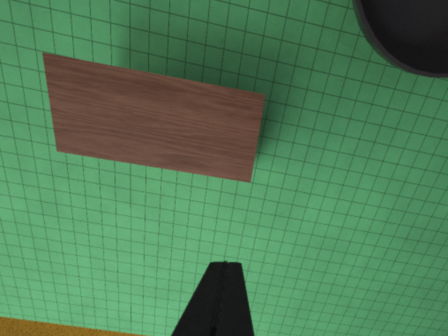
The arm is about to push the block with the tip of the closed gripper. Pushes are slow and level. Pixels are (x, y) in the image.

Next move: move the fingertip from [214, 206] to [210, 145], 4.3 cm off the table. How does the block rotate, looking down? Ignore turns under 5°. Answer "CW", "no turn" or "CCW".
CCW

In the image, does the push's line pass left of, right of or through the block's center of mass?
Right of it

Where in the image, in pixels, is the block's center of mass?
[174, 125]
